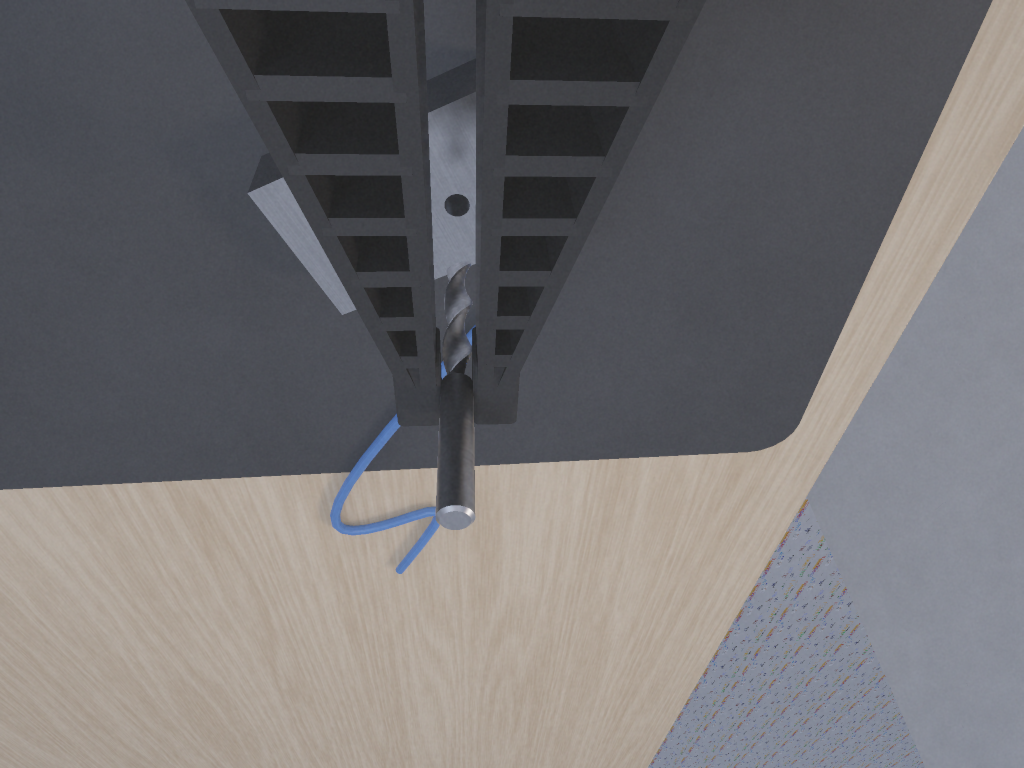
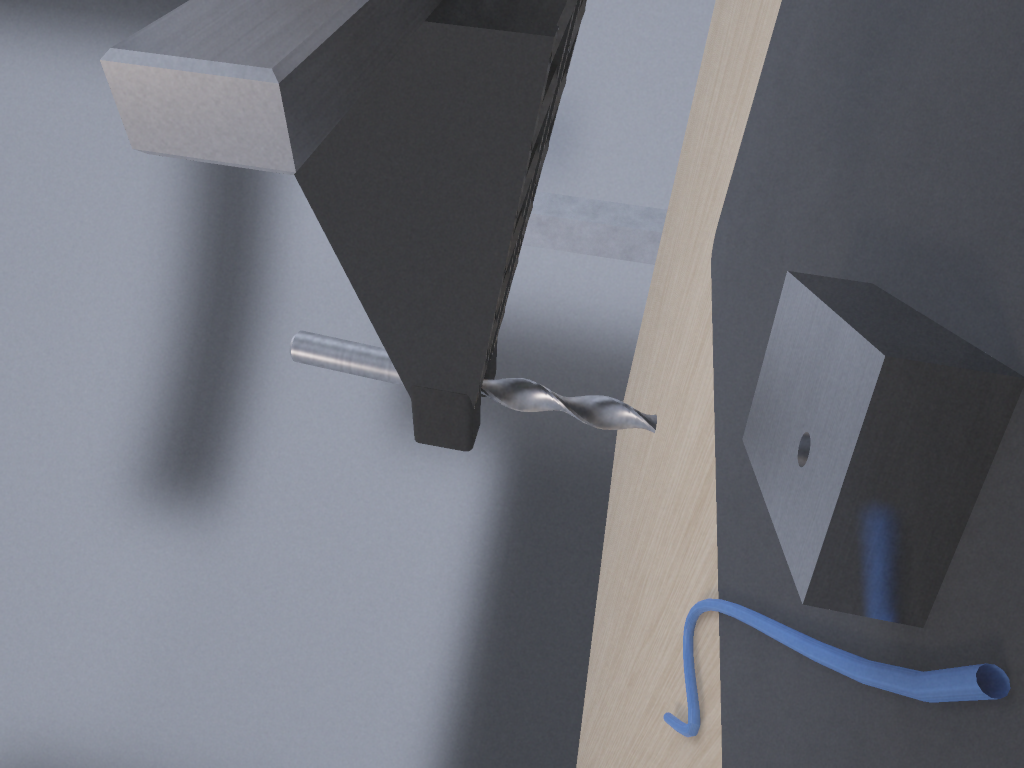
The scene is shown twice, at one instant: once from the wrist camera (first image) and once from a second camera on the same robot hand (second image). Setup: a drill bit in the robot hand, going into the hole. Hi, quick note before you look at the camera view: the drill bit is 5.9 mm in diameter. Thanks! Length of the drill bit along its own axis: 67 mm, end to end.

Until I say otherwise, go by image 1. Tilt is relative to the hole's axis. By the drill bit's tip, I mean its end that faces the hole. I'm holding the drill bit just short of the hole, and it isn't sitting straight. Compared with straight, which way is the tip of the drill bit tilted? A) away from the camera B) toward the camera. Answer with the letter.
A
